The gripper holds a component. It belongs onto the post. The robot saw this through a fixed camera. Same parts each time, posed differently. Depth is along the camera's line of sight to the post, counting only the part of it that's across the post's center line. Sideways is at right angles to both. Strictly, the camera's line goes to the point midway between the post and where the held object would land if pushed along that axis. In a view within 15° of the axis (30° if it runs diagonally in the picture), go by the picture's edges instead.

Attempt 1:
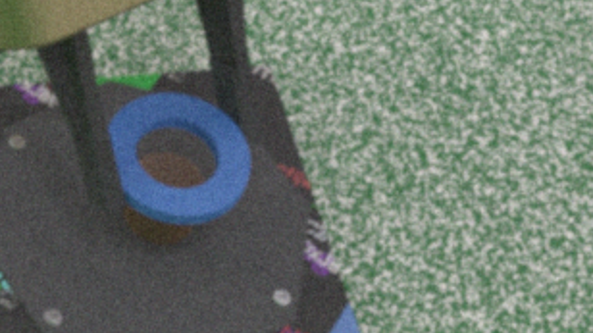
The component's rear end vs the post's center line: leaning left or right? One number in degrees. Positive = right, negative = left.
0.0
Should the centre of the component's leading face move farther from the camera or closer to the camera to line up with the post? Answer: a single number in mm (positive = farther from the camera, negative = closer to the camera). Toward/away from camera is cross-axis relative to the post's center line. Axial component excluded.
0.0
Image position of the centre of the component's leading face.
(174, 162)
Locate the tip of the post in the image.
(168, 180)

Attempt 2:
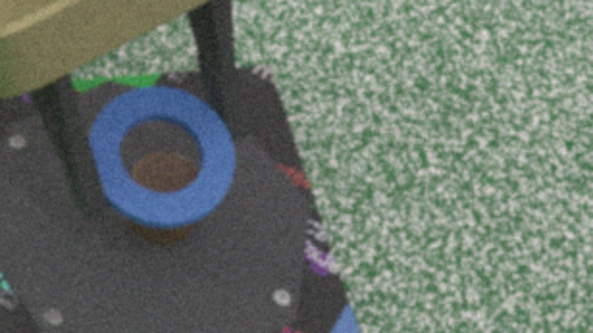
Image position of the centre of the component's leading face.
(158, 159)
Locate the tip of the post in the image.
(168, 180)
